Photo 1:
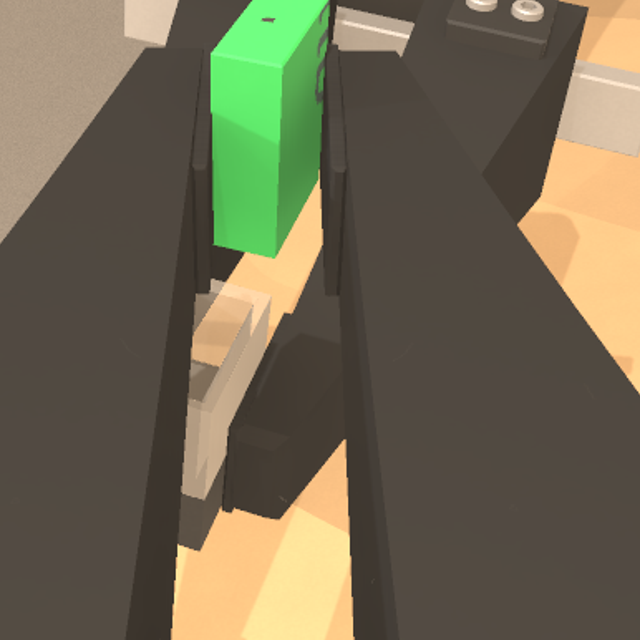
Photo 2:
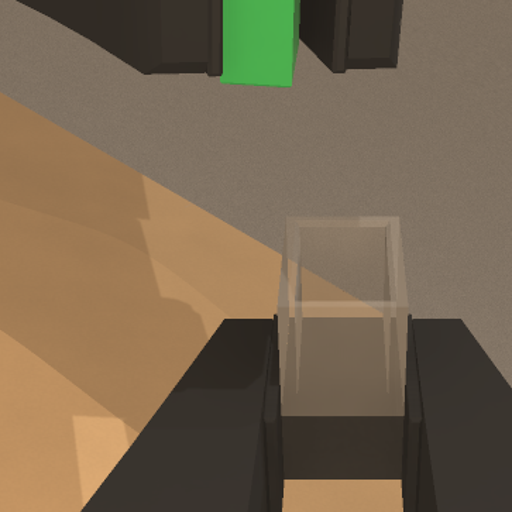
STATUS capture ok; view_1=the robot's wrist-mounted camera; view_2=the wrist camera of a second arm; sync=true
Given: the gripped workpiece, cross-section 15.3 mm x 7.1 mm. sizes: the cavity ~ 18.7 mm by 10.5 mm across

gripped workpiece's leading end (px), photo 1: (266, 211)
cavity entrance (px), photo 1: (188, 334)
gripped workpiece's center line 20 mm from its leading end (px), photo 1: (271, 48)
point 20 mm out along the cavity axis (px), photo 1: (196, 200)
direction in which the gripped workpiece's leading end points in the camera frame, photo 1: [-0.03, 0.82, 0.58]
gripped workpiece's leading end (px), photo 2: (261, 63)
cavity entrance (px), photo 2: (342, 258)
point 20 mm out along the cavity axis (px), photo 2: (342, 88)
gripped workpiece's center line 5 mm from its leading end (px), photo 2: (262, 14)
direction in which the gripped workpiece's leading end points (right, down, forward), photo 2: [-0.05, 0.82, 0.56]
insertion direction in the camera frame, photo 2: [0.00, 0.81, 0.58]
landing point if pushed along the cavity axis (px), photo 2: (270, 252)
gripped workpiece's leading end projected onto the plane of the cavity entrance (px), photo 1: (250, 362)
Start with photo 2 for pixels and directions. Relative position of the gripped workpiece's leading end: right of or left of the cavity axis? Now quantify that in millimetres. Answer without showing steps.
left, 8.5 mm
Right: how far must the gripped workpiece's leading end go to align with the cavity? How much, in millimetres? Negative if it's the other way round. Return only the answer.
+8.5
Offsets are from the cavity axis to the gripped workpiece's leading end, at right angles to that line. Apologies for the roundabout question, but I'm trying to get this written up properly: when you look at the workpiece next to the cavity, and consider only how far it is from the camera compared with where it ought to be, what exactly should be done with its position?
Move it closer to the camera
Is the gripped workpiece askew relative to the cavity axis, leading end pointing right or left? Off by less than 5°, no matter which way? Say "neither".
neither
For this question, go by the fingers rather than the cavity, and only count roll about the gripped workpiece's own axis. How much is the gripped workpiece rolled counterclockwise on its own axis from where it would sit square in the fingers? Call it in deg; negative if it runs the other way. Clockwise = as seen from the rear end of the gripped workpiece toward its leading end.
-18.3
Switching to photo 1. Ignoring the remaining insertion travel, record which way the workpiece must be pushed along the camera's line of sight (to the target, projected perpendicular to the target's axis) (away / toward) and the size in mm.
Away, 4.0 mm
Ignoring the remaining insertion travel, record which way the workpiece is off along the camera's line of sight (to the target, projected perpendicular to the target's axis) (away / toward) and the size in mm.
Toward, 4.0 mm
